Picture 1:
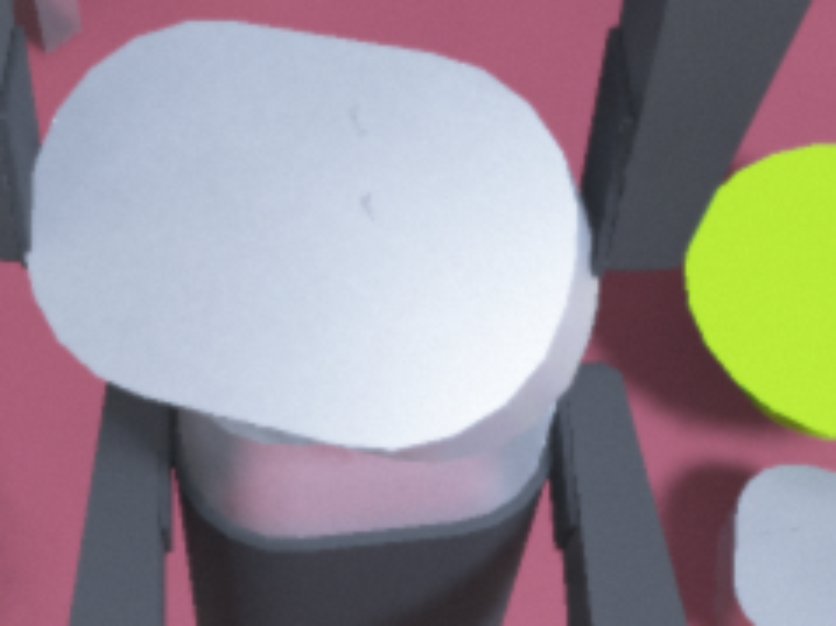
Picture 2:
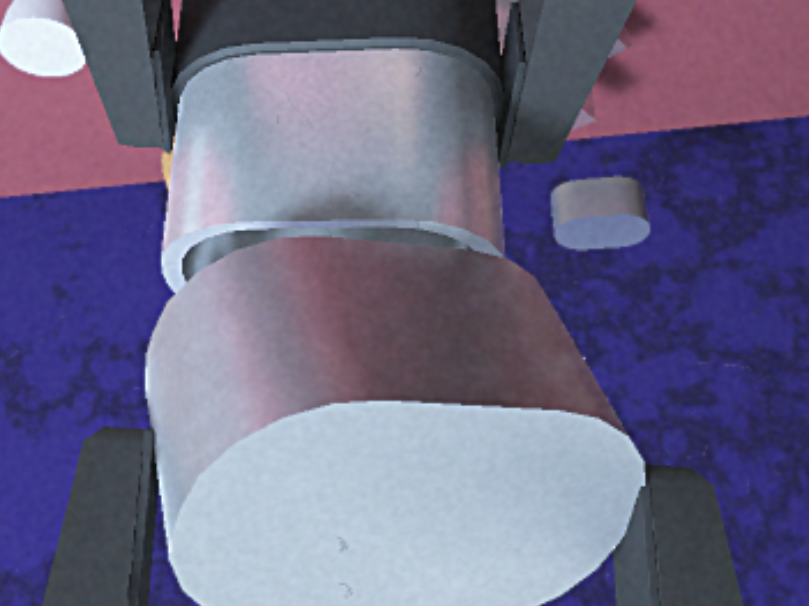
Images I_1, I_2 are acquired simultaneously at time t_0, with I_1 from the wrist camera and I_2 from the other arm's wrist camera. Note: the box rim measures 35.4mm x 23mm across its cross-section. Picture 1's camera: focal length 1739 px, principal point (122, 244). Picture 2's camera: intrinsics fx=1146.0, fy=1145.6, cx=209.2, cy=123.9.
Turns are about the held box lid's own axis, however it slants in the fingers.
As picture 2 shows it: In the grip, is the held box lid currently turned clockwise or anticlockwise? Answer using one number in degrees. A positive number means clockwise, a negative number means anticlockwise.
13

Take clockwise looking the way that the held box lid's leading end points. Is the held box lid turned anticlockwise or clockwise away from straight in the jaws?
Clockwise
